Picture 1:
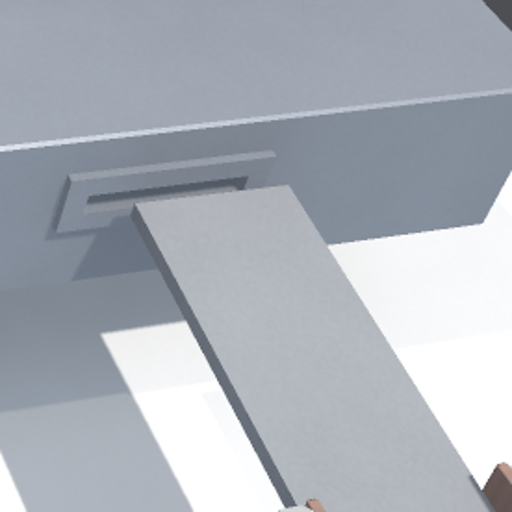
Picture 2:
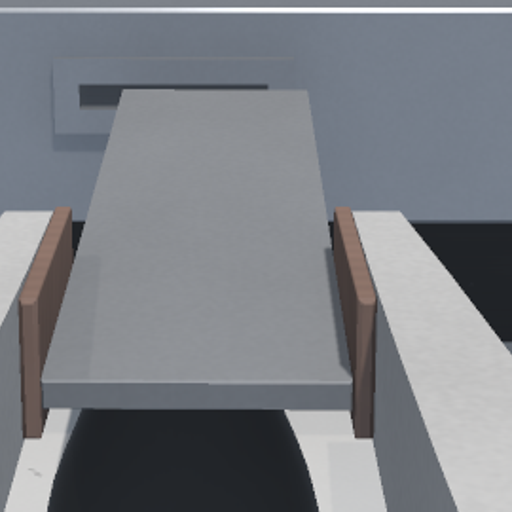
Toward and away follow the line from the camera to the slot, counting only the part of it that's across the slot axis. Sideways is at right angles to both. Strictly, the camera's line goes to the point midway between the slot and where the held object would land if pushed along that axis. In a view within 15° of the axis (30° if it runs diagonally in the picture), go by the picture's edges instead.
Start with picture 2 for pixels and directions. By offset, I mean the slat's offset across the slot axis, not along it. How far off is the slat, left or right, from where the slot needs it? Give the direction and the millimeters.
5.8 mm right

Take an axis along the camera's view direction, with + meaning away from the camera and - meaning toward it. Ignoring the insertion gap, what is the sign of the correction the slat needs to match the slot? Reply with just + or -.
+

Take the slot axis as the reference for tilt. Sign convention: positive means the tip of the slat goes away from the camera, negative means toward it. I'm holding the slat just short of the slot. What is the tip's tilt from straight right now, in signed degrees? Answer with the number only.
-3.1

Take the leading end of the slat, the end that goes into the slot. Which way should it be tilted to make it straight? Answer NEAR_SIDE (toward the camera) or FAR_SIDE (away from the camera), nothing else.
FAR_SIDE

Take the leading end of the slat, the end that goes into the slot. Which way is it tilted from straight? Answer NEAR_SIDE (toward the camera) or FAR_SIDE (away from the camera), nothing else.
NEAR_SIDE
